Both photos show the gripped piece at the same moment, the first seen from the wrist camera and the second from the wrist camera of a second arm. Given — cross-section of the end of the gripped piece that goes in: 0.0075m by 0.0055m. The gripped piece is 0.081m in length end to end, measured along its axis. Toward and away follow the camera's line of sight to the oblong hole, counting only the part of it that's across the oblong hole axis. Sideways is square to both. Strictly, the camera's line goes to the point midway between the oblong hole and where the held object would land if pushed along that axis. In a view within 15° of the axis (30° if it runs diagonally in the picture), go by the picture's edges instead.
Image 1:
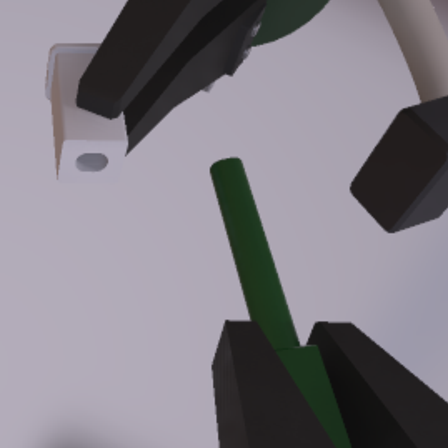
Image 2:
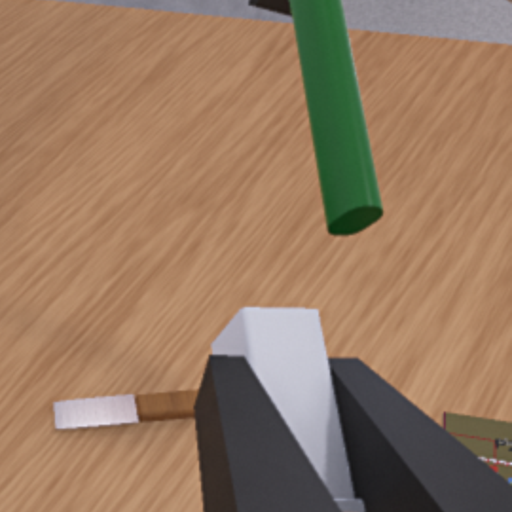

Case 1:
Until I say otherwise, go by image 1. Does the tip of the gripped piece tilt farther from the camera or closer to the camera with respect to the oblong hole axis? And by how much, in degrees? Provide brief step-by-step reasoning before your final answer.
Tip at (225, 167)
50 mm back along its center line: (275, 334)
If it were straight, that would be at (271, 340)
The difference has a component of 5.0 px closer to the camera
At about 2.63 px/mm, that's 5.0 / 2.63 = 1.9 mm
Its rear end leans asin(1.9 / 50) = 2° that way, so its tip points farther from the camera
=> 2° farther
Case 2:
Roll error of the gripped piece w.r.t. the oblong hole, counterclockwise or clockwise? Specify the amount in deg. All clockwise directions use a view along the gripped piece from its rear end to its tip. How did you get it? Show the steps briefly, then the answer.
Across its tip, its midline runs from (209, 170) to (242, 163)
Matched to the oblong hole, that would run from (210, 167) to (241, 167)
So it's rolled about 17° counterclockwise
=> 17° counterclockwise
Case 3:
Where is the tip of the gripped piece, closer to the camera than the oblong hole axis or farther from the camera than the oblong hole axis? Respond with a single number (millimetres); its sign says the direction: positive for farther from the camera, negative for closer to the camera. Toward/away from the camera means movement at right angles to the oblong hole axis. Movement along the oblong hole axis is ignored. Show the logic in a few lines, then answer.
Image 1: tip at (225, 167), oblong hole at (91, 162)
Image 2: tip at (354, 221), oblong hole at (262, 328)
Let g be the gap along the axis, d the offset away from image 1's camera, and s the offset to the right in image 1
s ≈ 29.8 mm
In image 1 it looks 6.6 mm out along the axis: 0.67 g + 0.73 d - 0.09 s = 6.6
In image 2 it looks 12.6 mm out along the axis: 0.91 g + 0.31 d + 0.28 s = 12.6
Solving: g = 0.5 mm, d = 12.3 mm
=> 12.3
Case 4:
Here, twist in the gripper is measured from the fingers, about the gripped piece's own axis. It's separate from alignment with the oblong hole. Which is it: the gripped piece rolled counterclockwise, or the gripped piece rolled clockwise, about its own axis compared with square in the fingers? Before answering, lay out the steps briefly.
Across its tip, its midline runs from (209, 170) to (242, 163)
Square in the fingers, that would run from (210, 167) to (241, 167)
So it's rolled about 17° counterclockwise
=> Counterclockwise
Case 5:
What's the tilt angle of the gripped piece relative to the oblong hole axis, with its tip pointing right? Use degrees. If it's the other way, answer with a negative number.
-1
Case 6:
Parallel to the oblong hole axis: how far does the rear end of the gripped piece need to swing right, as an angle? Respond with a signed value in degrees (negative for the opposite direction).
-1
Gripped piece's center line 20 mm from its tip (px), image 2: (334, 108)
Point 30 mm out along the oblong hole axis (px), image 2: (239, 189)
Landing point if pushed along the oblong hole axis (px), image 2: (355, 223)
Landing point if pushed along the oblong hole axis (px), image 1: (225, 166)
